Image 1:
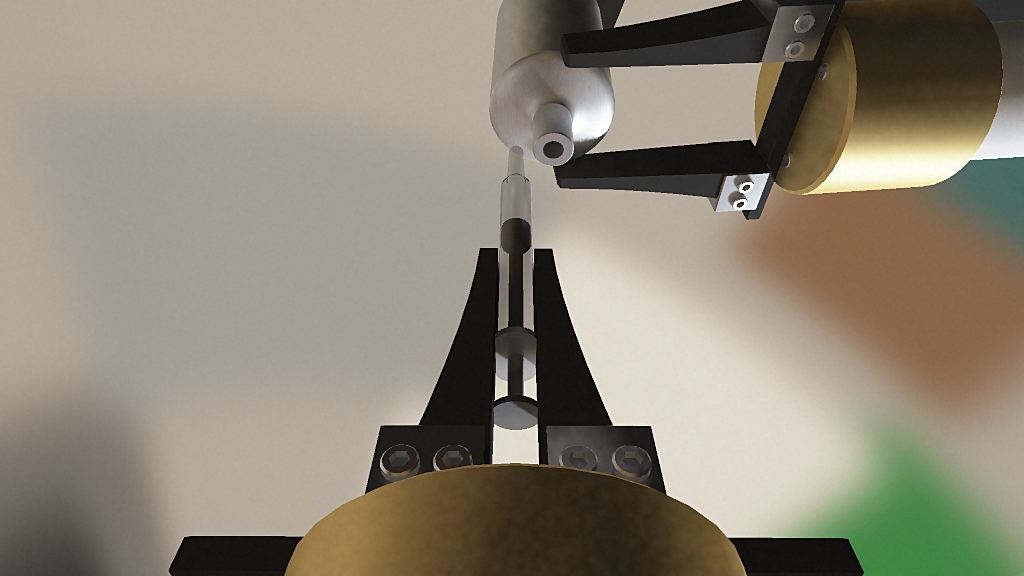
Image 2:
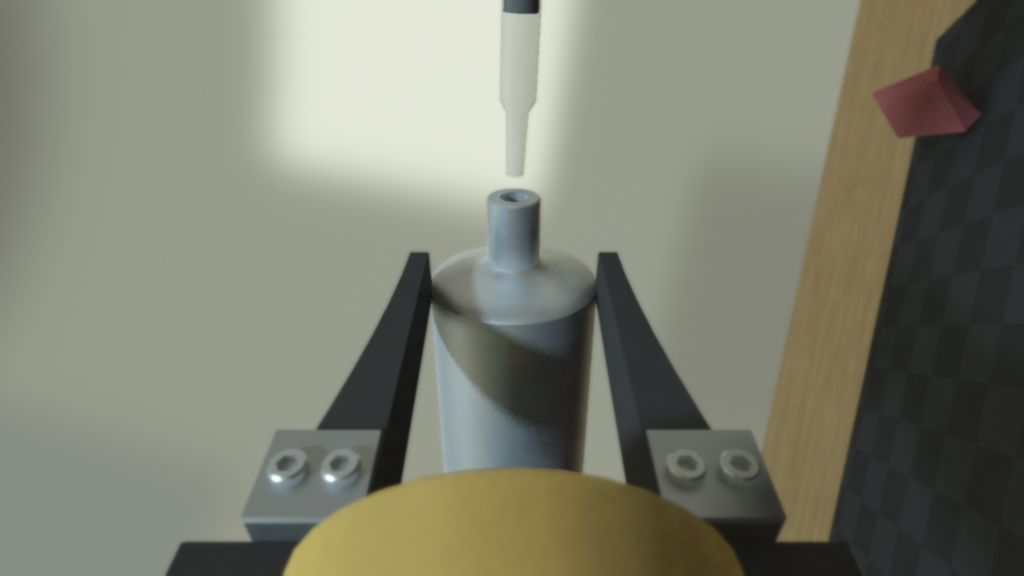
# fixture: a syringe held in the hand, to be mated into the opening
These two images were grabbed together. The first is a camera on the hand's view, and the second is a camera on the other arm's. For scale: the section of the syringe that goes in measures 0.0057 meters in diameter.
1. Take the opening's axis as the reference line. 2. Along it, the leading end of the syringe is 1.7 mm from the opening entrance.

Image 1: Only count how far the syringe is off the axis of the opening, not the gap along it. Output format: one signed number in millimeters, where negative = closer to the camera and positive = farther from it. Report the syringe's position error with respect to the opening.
-1
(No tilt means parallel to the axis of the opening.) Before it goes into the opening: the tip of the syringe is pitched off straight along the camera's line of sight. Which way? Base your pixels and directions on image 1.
Away from the lens
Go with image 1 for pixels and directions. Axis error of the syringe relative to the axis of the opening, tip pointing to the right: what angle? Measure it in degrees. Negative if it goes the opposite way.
-1
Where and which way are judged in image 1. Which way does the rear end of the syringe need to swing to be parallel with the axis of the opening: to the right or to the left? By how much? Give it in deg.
1° left
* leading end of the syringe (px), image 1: (516, 151)
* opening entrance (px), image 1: (553, 149)
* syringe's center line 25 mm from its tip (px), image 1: (516, 200)
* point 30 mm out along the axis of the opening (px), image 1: (555, 211)
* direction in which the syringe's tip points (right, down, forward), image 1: [0.00, -0.72, 0.69]
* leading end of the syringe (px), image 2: (514, 174)
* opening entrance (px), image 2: (513, 196)
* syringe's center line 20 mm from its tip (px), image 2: (517, 94)
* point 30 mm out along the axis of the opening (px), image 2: (513, 65)
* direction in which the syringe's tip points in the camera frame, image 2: [-0.04, 0.86, 0.51]
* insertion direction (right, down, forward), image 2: [0.00, 0.87, 0.49]
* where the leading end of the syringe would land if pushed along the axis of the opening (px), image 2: (514, 180)
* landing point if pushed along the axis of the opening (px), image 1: (516, 148)
